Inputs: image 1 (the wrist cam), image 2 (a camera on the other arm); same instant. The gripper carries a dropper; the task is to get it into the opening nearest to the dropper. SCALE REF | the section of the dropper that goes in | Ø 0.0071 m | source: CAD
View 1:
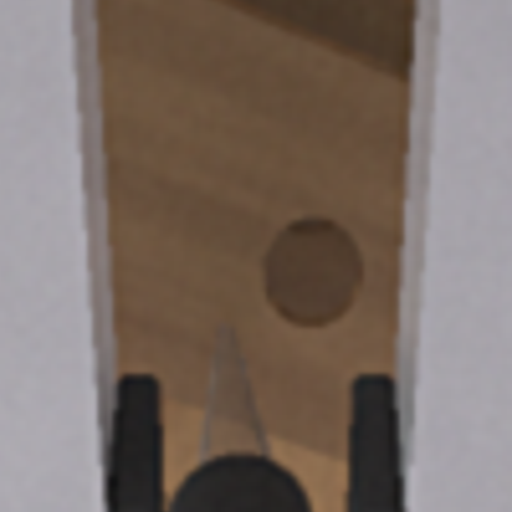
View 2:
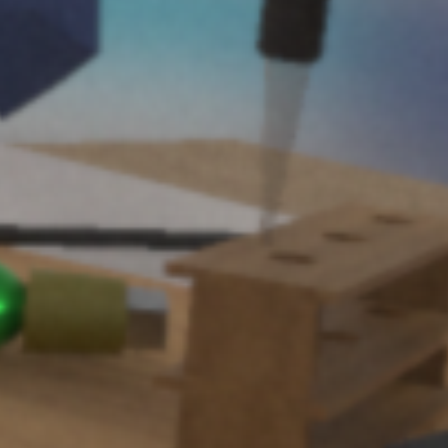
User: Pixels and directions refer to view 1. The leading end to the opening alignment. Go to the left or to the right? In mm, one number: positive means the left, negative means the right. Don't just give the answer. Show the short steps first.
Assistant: Leading end at [226, 334], opening at [312, 274]
Gap along the axis ≈ 0.2 mm
Pushed straight in, it lands at [226, 333]
Its miss has a component of 86.6 px to the left
Scale that way ≈ 13.23 px/mm
Offset = 86.6 / 13.23 = 6.5 mm
Final answer: -6.5
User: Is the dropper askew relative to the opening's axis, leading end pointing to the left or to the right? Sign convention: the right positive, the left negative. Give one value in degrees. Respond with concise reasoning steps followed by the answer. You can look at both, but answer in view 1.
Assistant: Leading end at [226, 334]
20 mm back along its center line: [235, 463]
If it were straight, that would be at [224, 472]
The difference has a component of 11.5 px to the right
At about 14.16 px/mm, that's 11.5 / 14.16 = 0.8 mm
Its back end leans asin(0.8 / 20) = 2° that way, so its leading end points to the left
Final answer: -2
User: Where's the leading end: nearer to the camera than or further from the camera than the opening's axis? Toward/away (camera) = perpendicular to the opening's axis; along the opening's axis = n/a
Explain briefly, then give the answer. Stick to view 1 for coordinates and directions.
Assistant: View 1: leading end at [226, 334], opening at [312, 274]
View 2: leading end at [264, 246], opening at [292, 258]
Let g be the gap along the axis, d the offset away from view 1's camera, and s the offset to the right in view 1
s ≈ -6.5 mm
In view 1 it looks 3.5 mm out along the axis: 0.39 g + 0.92 d + 0.04 s = 3.5
In view 2 it looks 1.3 mm out along the axis: 0.98 g - 0.17 s = 1.3
Solving: g = 0.2 mm, d = 4.0 mm
Final answer: Further
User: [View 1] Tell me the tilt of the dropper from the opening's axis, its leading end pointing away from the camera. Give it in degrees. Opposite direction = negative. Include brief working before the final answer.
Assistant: If it were straight, the dropper would be seen about 25° from end-on
It's seen about 23° from end-on
Its back end leans 25 - 23 = 2° nearer to the camera, so its leading end points further from the camera
Final answer: 2
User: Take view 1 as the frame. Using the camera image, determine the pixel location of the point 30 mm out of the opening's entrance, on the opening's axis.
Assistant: [320, 487]
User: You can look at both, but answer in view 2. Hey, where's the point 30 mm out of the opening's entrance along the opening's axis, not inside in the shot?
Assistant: [311, 52]
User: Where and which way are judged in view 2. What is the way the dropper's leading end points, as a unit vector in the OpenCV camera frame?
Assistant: [-0.12, 0.99, 0.01]
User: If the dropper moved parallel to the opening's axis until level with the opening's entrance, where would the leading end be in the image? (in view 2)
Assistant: [264, 247]
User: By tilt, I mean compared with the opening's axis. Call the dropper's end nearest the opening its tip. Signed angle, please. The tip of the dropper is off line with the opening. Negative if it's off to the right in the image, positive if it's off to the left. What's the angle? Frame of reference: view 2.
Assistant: 2°
